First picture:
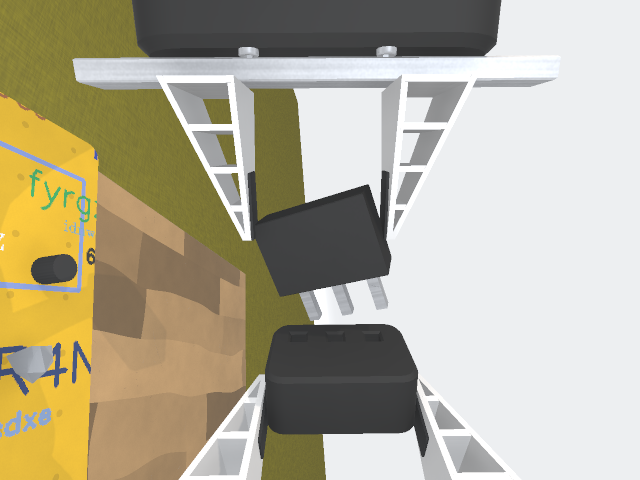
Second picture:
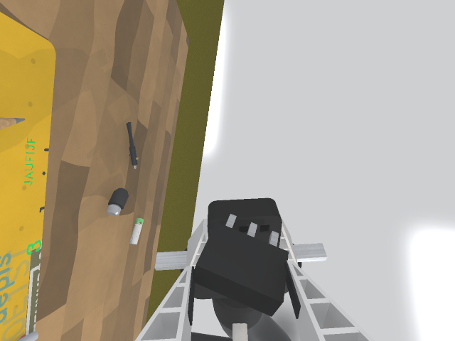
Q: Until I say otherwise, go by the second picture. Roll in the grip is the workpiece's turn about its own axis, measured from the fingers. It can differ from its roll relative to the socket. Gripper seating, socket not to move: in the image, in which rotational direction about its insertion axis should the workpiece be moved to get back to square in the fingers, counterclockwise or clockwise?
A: Counterclockwise
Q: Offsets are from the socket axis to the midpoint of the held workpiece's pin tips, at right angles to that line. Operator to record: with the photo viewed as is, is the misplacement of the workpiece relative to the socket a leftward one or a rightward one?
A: Rightward
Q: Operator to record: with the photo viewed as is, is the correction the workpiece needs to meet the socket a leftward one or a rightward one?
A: Leftward
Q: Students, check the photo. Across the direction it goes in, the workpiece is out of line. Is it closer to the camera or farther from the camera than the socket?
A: Closer
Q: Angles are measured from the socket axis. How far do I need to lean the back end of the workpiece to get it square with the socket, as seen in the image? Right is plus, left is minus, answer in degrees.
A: 19°
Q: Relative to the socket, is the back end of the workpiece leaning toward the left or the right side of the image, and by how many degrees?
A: Toward the left side, 19 degrees
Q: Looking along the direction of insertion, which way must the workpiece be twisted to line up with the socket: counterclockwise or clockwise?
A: counterclockwise
